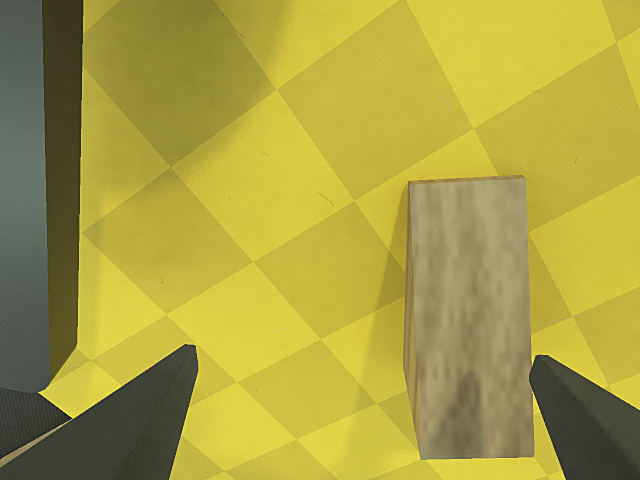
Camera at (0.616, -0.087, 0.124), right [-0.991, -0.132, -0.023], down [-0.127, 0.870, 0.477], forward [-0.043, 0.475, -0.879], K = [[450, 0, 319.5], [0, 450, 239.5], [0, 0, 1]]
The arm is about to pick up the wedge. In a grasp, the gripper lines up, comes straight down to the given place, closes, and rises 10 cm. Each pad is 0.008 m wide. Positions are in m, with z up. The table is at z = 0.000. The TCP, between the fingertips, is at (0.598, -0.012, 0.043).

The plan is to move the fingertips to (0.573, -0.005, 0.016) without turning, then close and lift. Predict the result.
It's held firmly, and lifts cleanly.

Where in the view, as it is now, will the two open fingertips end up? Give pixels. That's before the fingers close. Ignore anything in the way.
(302, 321) and (567, 329)

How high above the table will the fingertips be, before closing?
0.016 m
